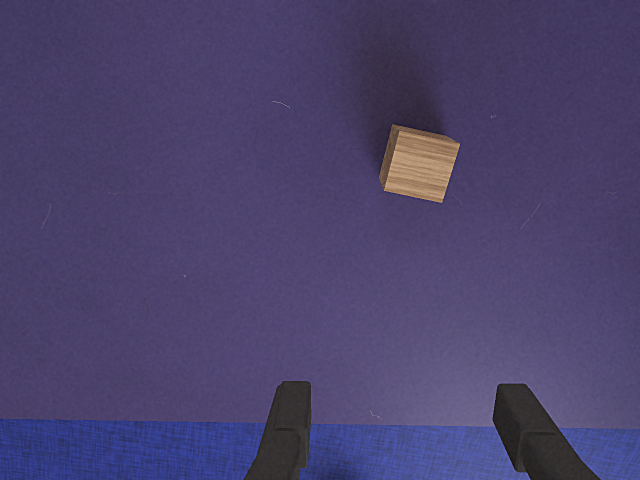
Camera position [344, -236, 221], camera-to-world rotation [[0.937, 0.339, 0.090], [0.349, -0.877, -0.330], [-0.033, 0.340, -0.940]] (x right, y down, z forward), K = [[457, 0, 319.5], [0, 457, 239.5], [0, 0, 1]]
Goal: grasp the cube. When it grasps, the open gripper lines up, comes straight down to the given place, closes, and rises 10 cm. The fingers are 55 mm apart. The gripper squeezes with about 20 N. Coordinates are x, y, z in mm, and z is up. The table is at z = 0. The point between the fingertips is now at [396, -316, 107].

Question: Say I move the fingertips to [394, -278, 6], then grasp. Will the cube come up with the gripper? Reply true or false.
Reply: false
